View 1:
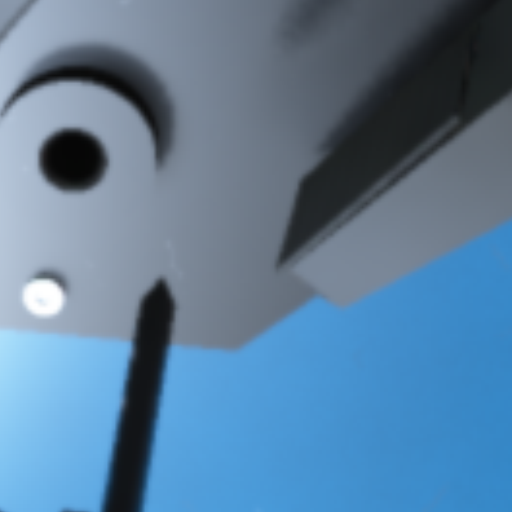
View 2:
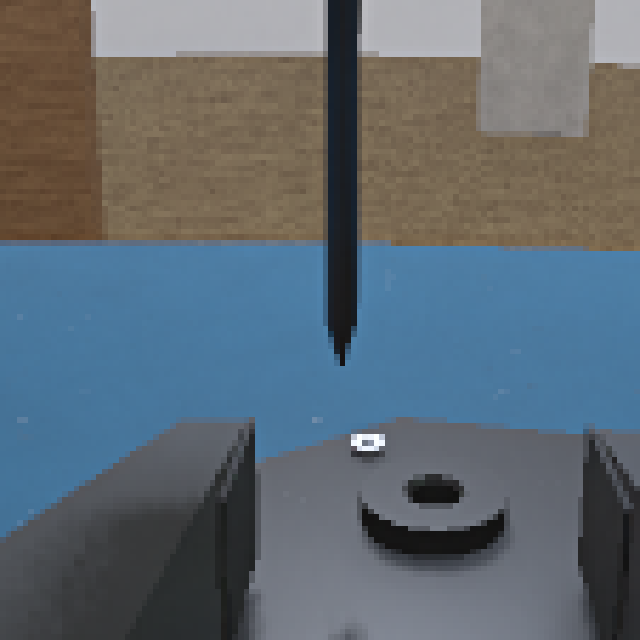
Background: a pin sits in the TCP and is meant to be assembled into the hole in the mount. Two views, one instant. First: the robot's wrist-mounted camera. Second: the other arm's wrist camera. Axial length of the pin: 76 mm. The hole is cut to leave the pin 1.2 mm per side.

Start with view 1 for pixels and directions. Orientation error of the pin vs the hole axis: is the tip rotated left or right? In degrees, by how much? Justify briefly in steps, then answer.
Tip at [162, 278]
30 mm back along its center line: [130, 459]
If it were straight, that would be at [131, 460]
The difference has a component of 1.2 px left
At about 11.93 px/mm, that's 1.2 / 11.93 = 0.1 mm
Its back end leans asin(0.1 / 30) = 0° that way
Answer: 0°

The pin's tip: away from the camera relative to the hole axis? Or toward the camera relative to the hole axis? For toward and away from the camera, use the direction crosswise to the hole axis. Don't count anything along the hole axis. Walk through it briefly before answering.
View 1: tip at [162, 278], hole at [72, 160]
View 2: tip at [341, 365], hole at [434, 490]
Let g be the gap along the axis, d the offset away from view 1's camera, and s the offset to the right in view 1
s ≈ 11.0 mm
In view 1 it looks 8.5 mm out along the axis: 0.46 g + 0.89 d - 0.05 s = 8.5
In view 2 it looks 12.7 mm out along the axis: 0.86 g + 0.44 d - 0.25 s = 12.7
Solving: g = 17.4 mm, d = 1.2 mm
Answer: away

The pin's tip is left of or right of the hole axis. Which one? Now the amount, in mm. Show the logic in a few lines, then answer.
Tip at [162, 278], hole at [72, 160]
Gap along the axis ≈ 17.3 mm
Pushed straight in, it lands at [176, 192]
Its miss has a component of 108.3 px right
Scale that way ≈ 9.82 px/mm
Offset = 108.3 / 9.82 = 11.0 mm
Answer: 11.0 mm right

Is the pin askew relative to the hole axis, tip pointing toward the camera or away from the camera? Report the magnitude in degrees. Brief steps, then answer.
If it were straight, the pin would be seen about 30° from end-on
It's seen about 30° from end-on
Its back end leans 30 - 30 = 0°
Answer: 0°
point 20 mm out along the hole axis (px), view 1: [47, 259]
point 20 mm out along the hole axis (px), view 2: [439, 327]
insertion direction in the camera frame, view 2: [-0.02, 0.88, 0.48]
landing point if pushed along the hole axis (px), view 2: [342, 508]

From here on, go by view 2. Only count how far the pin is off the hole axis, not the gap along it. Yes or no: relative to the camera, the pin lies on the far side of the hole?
No

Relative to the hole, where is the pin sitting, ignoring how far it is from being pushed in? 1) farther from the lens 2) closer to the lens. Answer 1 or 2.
2
